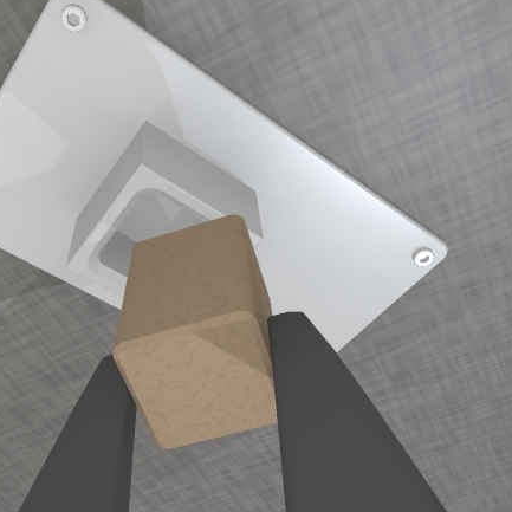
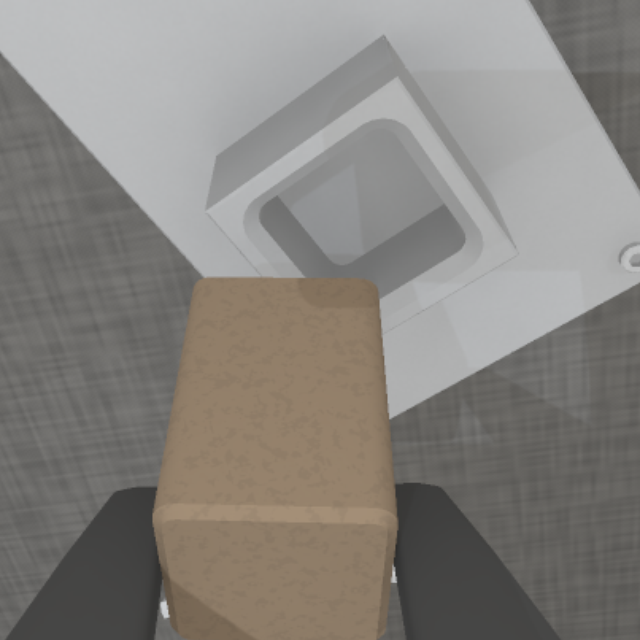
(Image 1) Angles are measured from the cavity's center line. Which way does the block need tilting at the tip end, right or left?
Left
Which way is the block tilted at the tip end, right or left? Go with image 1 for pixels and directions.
Right
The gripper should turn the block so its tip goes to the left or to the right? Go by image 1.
So the tip goes to the left.
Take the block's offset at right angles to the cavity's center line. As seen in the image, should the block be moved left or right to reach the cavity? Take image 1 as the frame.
Left
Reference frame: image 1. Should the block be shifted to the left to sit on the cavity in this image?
Yes
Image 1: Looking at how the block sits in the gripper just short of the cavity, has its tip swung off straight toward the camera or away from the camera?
Its tip has swung 8° away from the camera.
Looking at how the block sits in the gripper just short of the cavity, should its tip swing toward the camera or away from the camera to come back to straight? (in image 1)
Its tip should swing 8° toward the camera.
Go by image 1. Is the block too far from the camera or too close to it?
Too close to the camera, by 8.2 mm.
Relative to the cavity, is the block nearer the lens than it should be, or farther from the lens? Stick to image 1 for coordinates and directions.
Nearer
